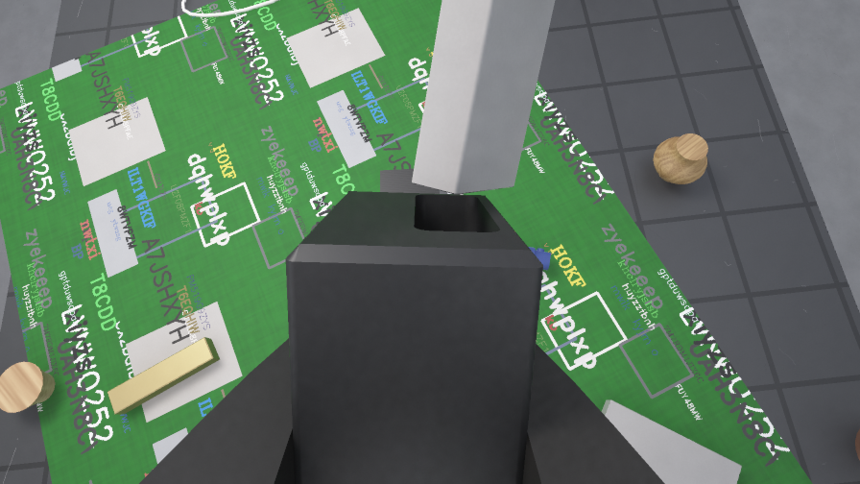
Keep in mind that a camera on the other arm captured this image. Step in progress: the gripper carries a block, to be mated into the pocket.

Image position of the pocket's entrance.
(451, 209)
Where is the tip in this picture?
(468, 185)
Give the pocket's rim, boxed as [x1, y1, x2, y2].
[413, 194, 502, 232]
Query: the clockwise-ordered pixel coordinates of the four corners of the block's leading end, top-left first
(409, 183), (477, 178), (514, 187), (456, 195)
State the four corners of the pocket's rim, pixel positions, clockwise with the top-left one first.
(415, 194), (476, 196), (502, 232), (413, 230)
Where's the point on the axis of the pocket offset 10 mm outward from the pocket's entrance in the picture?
(453, 161)
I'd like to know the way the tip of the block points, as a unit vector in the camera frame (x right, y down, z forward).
[-0.17, 0.95, 0.25]
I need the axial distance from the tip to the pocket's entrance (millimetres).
3.8
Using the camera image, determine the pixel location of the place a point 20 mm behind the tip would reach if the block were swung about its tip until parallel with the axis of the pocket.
(473, 95)
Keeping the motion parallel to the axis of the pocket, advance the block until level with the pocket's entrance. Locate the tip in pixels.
(467, 201)
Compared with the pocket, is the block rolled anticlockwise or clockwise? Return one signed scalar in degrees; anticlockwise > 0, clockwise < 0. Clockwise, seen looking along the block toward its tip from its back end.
-30
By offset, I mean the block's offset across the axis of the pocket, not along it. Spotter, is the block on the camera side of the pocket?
No
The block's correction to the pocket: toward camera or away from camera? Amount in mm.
Toward camera, 11.7 mm.
